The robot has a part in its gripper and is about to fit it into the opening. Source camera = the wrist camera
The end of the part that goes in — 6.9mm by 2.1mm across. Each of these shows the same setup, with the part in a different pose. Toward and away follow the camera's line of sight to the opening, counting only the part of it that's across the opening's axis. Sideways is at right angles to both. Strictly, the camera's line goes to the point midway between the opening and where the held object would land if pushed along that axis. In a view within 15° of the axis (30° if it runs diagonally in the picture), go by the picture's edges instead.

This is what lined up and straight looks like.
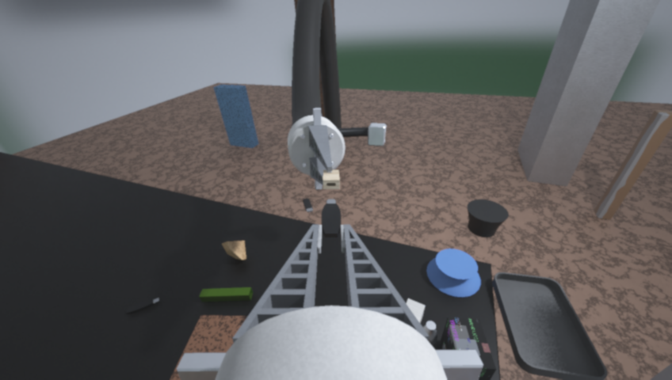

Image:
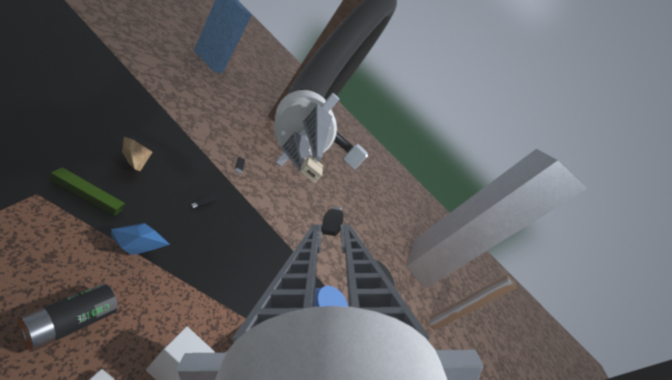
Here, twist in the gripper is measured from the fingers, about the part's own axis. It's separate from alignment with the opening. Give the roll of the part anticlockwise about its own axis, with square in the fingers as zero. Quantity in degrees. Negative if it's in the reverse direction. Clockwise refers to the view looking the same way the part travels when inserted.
-6.6
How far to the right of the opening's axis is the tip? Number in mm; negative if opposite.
+20.8
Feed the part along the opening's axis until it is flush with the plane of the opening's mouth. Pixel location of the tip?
(336, 200)
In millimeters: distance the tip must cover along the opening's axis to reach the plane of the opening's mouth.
11.8 mm

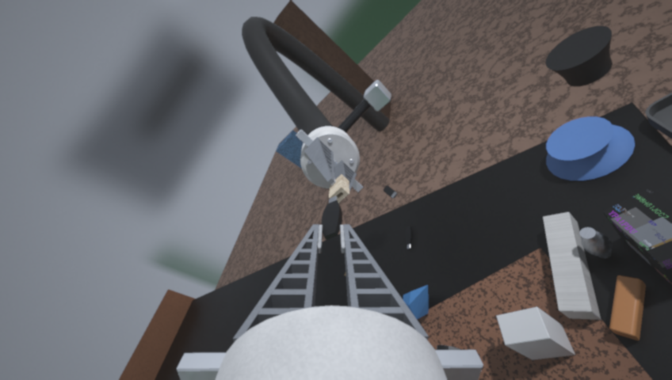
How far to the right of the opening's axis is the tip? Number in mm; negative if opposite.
-4.1
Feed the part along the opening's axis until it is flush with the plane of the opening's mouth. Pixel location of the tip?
(333, 191)
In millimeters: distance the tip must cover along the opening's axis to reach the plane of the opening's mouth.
10.9 mm

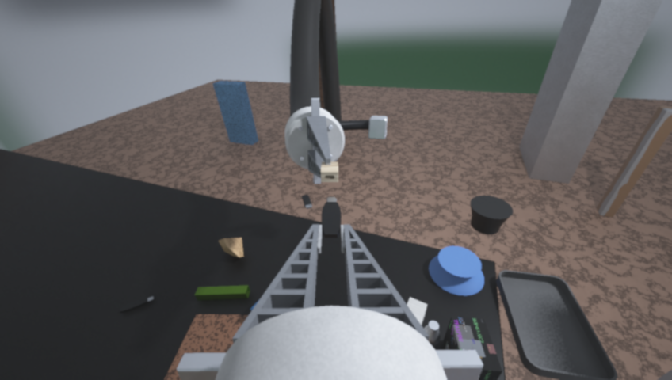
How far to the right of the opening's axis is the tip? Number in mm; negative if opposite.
+1.5
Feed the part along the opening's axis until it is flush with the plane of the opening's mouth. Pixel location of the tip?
(331, 187)
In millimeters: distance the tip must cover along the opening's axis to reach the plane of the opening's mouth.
19.2 mm

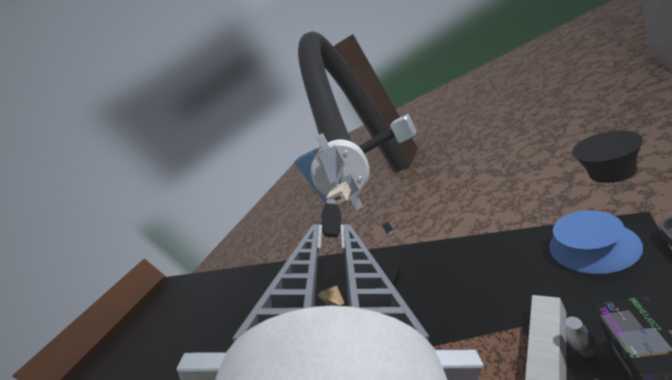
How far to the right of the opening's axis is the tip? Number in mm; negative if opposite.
-3.2
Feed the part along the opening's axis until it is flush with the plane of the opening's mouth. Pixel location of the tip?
(333, 195)
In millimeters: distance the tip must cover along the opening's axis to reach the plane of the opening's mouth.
11.0 mm

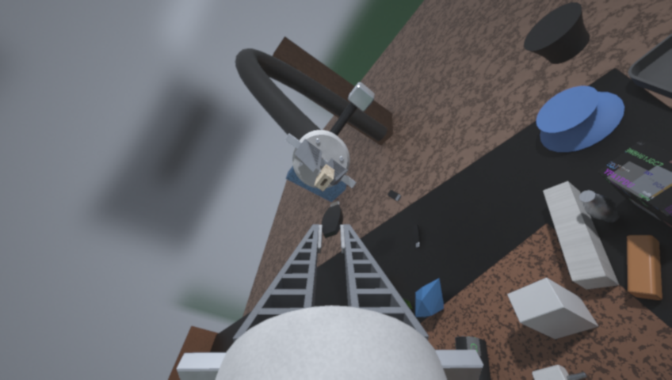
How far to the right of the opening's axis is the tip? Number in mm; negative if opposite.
+10.5
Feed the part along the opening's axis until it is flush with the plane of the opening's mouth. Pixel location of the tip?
(335, 191)
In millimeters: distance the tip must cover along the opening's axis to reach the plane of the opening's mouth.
21.6 mm

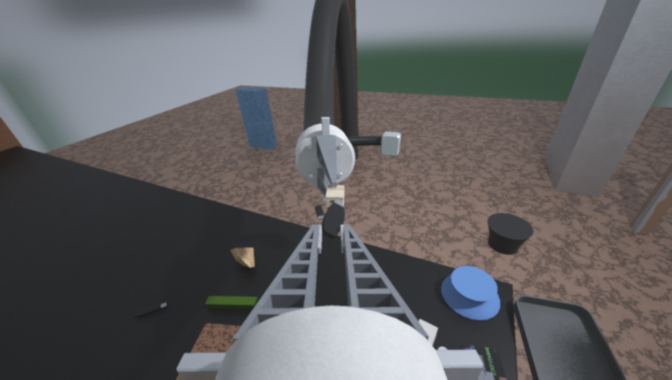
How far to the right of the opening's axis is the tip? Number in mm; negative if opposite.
+3.4
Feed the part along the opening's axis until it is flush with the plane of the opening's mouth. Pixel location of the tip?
(339, 196)
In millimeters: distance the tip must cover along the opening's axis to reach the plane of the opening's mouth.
8.8 mm

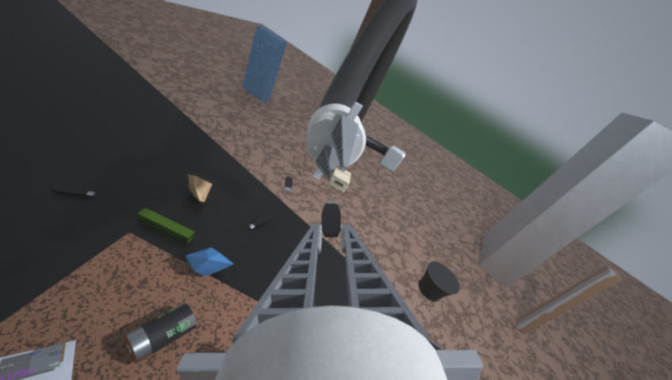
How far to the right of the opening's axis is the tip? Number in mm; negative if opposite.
-1.9
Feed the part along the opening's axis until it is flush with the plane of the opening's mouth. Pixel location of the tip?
(333, 192)
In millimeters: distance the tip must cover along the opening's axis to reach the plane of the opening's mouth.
14.9 mm
